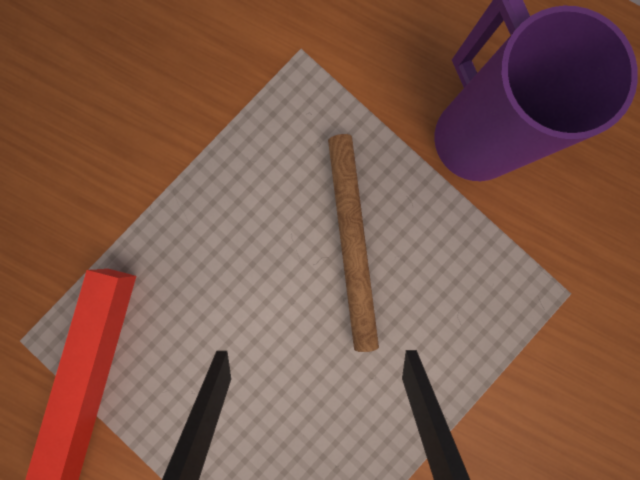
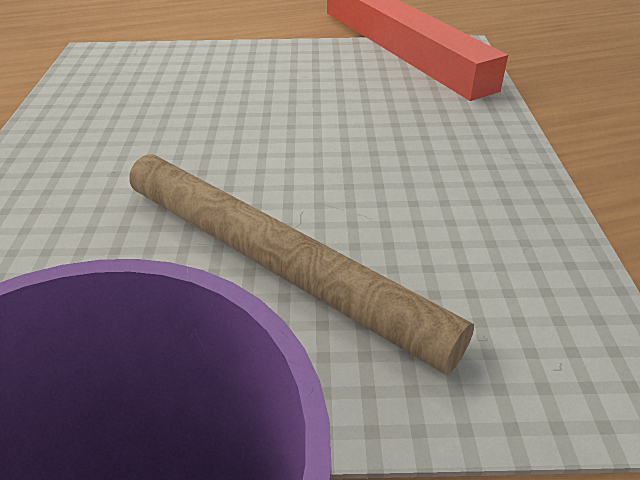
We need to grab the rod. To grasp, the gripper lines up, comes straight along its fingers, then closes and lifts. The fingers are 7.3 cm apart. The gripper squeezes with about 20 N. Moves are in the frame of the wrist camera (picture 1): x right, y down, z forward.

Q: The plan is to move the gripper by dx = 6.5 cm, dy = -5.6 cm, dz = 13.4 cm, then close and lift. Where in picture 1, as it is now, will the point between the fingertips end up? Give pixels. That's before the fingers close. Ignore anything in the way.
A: [394, 235]

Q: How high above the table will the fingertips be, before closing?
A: 0.8 cm

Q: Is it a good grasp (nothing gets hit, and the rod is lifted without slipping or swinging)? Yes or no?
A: No

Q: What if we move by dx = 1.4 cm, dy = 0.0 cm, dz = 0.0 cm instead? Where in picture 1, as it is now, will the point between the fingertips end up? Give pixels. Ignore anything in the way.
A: [350, 362]

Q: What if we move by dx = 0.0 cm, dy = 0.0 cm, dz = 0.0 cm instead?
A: [316, 362]

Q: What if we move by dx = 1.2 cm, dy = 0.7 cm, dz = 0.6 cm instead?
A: [342, 373]

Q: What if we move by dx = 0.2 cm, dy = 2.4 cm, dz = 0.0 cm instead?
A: [320, 418]

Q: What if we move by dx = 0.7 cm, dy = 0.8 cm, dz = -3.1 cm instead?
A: [336, 425]

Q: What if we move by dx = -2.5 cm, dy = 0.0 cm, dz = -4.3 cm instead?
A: [227, 423]

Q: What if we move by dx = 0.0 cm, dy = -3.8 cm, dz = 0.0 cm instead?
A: [316, 272]

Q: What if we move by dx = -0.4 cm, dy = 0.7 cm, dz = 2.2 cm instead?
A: [309, 359]
